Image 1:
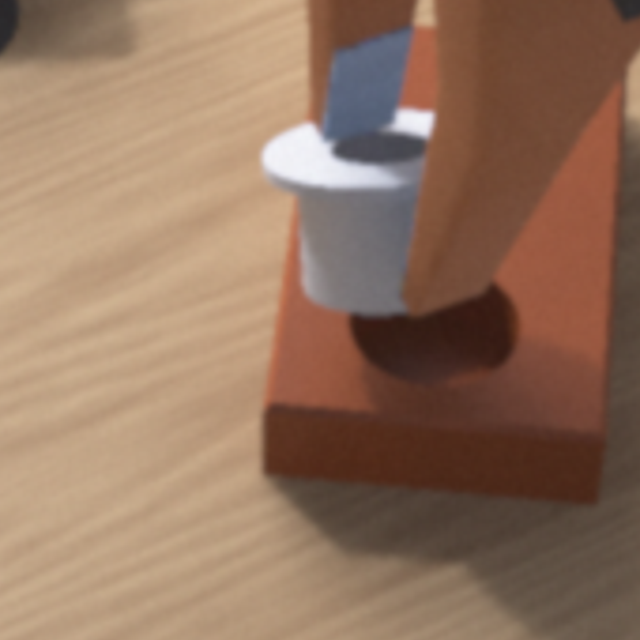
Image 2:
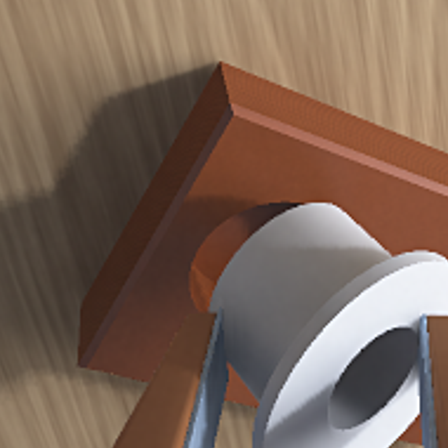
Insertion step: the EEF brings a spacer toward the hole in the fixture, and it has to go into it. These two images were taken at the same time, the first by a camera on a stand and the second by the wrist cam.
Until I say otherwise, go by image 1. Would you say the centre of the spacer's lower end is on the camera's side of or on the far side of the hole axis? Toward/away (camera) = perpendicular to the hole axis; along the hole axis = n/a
camera's side

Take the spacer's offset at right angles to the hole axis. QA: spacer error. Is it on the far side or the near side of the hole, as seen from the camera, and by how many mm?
Near side, 3.4 mm

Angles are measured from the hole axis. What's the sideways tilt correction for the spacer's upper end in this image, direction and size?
Right, 7°

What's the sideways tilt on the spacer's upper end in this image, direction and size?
Left, 7°

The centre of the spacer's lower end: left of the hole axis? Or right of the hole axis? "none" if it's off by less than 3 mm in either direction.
left

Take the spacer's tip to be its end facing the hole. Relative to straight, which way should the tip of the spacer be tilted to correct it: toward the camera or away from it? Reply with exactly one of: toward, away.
away

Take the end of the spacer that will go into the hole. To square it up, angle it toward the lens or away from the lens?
Away from the lens
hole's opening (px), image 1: x=435, y=323
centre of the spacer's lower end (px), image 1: x=390, y=282
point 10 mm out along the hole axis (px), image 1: x=438, y=271
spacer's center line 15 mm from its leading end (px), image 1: x=383, y=176
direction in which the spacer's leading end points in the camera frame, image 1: [0.06, 0.86, 0.50]
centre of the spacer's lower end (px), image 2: x=284, y=279
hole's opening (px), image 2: x=271, y=271
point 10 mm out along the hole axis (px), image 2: x=283, y=319
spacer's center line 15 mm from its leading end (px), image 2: x=354, y=356
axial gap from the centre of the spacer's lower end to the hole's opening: 10.6 mm
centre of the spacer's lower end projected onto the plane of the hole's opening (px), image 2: x=271, y=230
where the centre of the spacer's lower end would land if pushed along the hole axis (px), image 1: x=387, y=337
